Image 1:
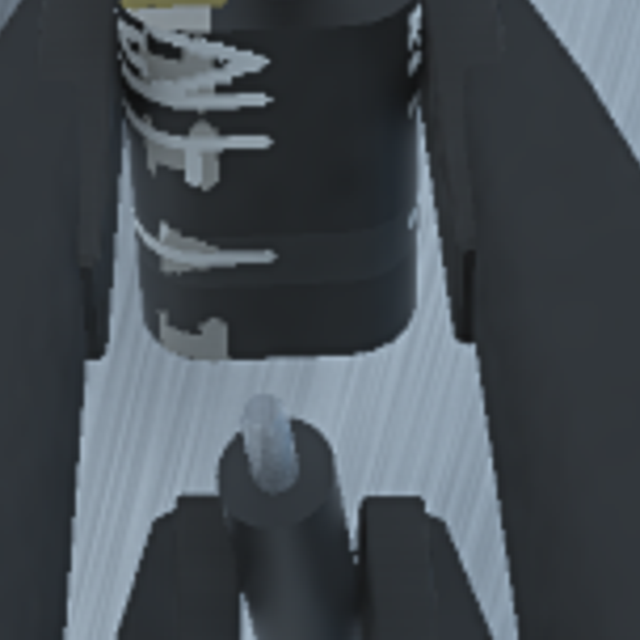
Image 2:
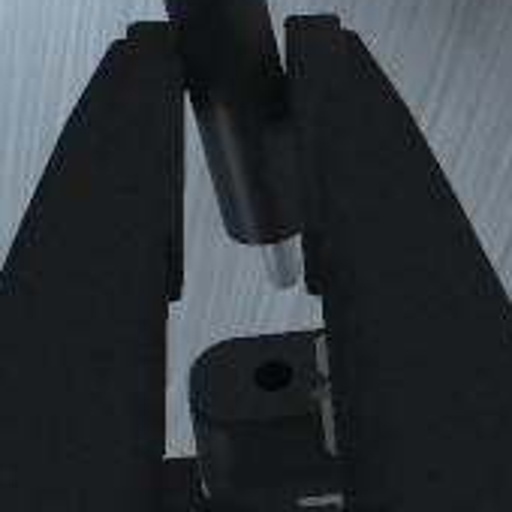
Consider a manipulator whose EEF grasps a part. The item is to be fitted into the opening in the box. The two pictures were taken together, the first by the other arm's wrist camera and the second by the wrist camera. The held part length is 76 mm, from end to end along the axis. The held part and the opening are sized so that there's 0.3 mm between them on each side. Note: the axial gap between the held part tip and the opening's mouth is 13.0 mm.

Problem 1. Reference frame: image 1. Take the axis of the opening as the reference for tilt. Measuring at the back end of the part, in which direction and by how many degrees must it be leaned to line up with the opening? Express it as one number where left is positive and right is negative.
+6°

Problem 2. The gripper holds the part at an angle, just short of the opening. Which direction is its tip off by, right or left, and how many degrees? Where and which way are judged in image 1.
Left, 6 degrees

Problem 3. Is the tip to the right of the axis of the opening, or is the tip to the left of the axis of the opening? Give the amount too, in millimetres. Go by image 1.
left, 2.8 mm

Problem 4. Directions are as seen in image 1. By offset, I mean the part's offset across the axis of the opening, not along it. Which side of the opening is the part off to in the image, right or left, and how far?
Left, 2.8 mm

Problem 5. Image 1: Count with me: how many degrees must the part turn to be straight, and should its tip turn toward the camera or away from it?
3 degrees, away from the camera.

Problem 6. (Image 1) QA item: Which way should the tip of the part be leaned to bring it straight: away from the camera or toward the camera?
The tip should be leaned 3° away from the camera.

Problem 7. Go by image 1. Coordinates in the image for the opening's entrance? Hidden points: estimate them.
(293, 294)

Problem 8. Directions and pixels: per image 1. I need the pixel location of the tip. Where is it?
(261, 409)

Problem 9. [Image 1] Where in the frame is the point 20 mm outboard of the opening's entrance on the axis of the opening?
(298, 464)

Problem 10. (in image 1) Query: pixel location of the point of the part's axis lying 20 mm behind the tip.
(293, 552)

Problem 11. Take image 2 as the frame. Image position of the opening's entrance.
(272, 375)

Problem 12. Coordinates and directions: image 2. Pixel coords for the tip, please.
(286, 279)

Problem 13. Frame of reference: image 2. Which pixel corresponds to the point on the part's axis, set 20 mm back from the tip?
(245, 120)

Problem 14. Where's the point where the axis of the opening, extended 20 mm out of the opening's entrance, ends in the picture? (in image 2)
(253, 228)

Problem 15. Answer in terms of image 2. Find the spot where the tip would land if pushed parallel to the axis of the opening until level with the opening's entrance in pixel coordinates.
(298, 373)

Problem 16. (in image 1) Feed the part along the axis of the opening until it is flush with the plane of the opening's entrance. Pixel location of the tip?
(257, 296)
